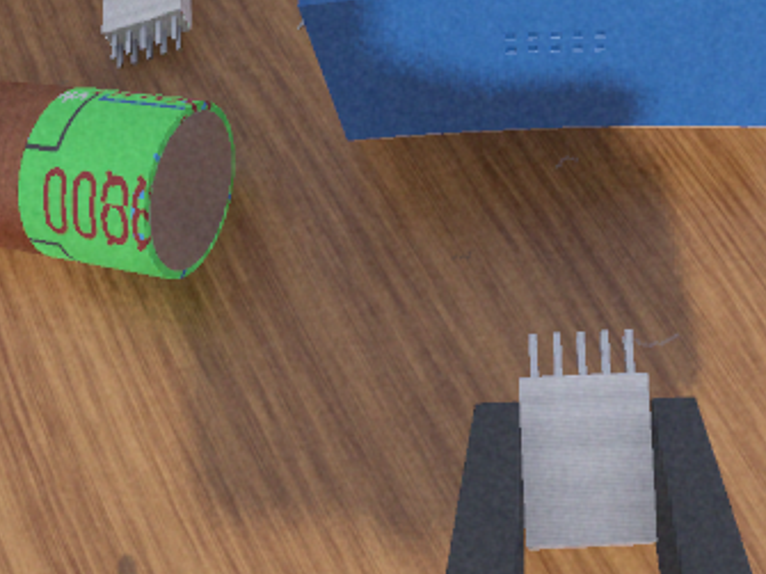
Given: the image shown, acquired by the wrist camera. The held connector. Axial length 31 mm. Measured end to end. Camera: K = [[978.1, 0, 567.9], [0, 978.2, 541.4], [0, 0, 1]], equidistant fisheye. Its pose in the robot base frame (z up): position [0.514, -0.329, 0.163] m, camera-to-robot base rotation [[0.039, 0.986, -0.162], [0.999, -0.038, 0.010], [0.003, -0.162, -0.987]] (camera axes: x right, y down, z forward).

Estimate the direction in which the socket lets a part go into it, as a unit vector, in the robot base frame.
[-1.00, 0.00, 0.00]
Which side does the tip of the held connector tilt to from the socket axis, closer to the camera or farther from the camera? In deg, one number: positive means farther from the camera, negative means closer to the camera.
-7
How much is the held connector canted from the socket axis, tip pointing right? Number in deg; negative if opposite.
0
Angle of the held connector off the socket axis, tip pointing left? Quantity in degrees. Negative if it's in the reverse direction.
0
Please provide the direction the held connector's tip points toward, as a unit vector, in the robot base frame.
[-0.99, -0.01, 0.13]
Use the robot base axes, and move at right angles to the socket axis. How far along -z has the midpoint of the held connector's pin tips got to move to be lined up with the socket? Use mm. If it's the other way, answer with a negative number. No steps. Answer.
-12
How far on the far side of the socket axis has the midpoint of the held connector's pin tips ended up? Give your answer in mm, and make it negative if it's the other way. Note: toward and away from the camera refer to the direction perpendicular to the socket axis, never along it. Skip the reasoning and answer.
+12
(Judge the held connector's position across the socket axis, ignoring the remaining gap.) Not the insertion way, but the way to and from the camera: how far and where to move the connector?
12 mm closer to the camera
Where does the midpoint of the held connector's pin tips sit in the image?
(580, 335)
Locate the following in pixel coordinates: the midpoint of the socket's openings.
(555, 41)
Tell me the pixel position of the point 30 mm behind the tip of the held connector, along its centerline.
(590, 537)
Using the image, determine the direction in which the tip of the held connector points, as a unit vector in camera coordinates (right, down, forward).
[-0.05, -1.00, 0.03]
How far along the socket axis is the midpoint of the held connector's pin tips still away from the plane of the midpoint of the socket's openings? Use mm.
46 mm
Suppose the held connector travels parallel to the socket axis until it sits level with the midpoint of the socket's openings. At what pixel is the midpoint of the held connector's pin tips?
(568, 84)
